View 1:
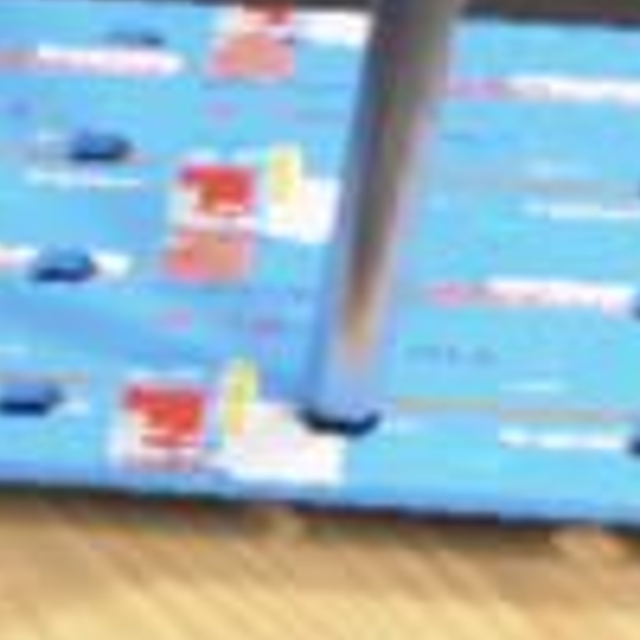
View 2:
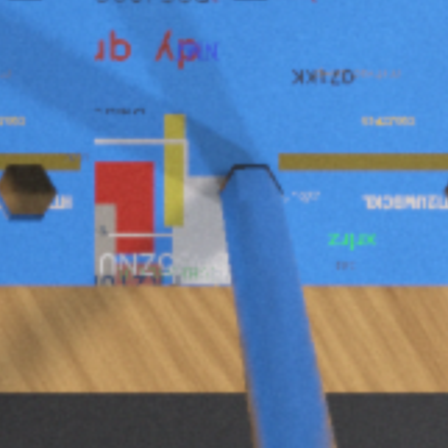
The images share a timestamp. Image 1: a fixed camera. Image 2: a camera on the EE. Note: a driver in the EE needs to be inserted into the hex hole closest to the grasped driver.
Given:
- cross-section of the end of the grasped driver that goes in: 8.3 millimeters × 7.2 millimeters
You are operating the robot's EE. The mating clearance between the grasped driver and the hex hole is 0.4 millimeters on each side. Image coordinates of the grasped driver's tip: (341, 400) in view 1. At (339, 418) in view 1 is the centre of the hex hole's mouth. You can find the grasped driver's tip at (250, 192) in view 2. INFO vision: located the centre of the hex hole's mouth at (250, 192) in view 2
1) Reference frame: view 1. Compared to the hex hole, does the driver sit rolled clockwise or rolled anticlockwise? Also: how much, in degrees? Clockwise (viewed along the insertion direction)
0 deg

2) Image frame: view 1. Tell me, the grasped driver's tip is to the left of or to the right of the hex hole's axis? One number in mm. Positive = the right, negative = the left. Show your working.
Tip at (341, 400), hex hole at (339, 418)
Gap along the axis ≈ 1.7 mm
Pushed straight in, it lands at (340, 415)
Its miss has a component of 0.6 px to the right
Scale that way ≈ 10.27 px/mm
Offset = 0.6 / 10.27 = 0.1 mm
Answer: 0.1

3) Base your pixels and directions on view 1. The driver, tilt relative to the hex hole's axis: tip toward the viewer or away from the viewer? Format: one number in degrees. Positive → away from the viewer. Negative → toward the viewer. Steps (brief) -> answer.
If it were straight, the driver would be seen about 63° from end-on
It's seen about 57° from end-on
Its back end leans 63 - 57 = 6° toward the viewer, so its tip points away from the viewer
Answer: 6
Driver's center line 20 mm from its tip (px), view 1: (374, 227)
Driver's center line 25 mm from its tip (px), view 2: (266, 288)
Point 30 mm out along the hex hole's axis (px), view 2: (238, 283)
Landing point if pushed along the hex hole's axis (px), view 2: (250, 187)

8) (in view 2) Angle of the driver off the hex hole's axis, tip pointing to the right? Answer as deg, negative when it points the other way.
-8

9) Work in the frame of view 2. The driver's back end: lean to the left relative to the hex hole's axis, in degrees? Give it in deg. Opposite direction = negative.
-8
